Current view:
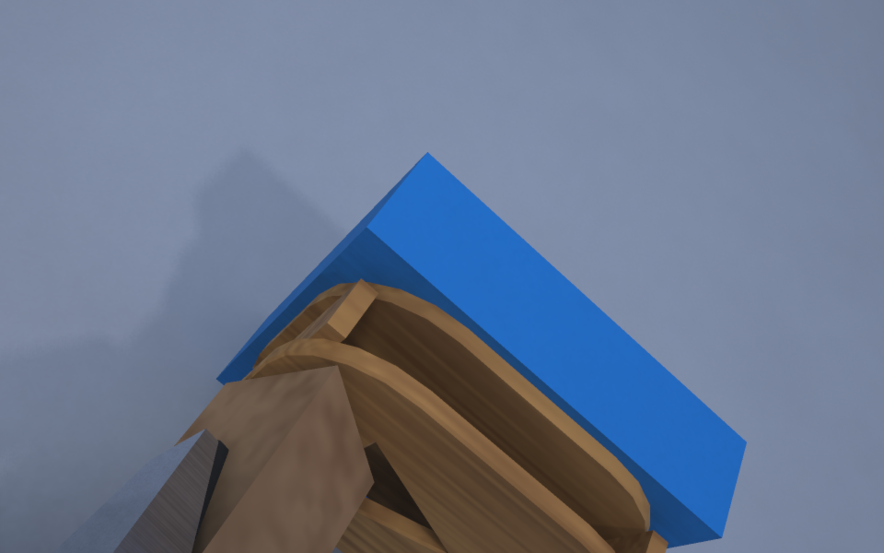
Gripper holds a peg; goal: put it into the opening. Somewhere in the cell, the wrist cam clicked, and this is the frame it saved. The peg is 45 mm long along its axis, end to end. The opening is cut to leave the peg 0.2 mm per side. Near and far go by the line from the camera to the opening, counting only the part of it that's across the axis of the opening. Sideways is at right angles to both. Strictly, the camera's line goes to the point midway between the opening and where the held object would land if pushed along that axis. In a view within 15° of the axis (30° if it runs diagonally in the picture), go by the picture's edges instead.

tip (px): (313,409)
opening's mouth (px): (374,496)
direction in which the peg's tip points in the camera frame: [0.44, -0.65, 0.62]
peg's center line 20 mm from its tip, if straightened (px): (225,533)
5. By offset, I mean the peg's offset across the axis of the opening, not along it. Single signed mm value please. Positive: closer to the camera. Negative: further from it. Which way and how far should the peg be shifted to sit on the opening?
-13
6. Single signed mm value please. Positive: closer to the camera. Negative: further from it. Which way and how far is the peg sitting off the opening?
13
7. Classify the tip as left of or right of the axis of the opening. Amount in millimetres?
left, 14 mm
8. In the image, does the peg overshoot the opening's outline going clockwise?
Yes.
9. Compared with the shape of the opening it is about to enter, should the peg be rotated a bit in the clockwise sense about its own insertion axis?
No
